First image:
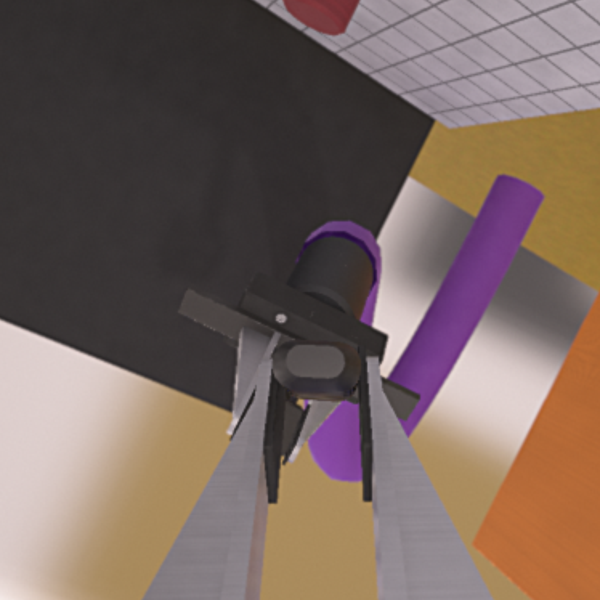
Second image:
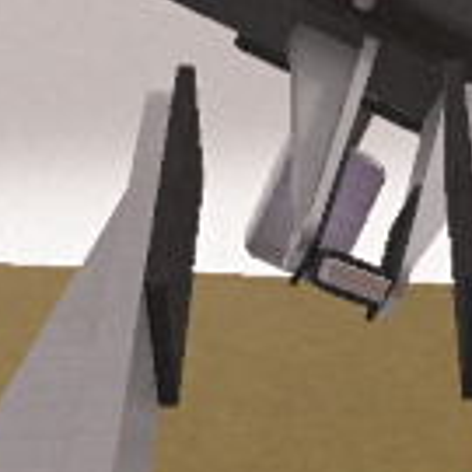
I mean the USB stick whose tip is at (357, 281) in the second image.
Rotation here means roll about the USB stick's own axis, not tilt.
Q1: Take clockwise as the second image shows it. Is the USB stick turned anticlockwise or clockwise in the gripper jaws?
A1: Anticlockwise
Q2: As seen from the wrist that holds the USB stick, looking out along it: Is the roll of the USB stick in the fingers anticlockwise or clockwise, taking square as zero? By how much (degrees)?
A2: 4° clockwise
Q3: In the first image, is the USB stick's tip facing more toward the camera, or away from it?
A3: Away
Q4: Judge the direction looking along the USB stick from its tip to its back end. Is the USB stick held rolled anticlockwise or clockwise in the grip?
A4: Anticlockwise
